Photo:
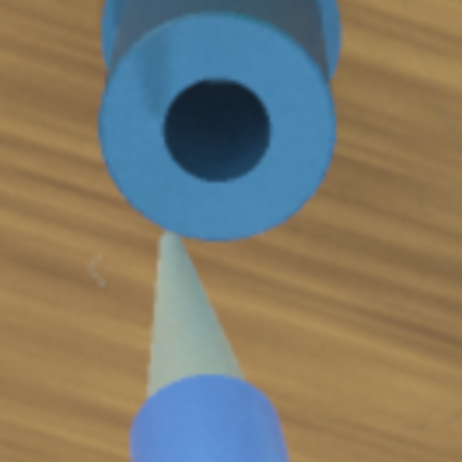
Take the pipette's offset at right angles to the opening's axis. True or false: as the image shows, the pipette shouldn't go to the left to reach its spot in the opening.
True

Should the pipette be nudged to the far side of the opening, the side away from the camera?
No

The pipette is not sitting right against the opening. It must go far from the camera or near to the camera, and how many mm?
Near to the camera, by 8 mm.

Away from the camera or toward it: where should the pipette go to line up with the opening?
Toward it

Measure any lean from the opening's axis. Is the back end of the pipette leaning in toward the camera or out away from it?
away

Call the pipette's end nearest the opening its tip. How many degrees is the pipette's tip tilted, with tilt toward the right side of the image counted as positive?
-7°
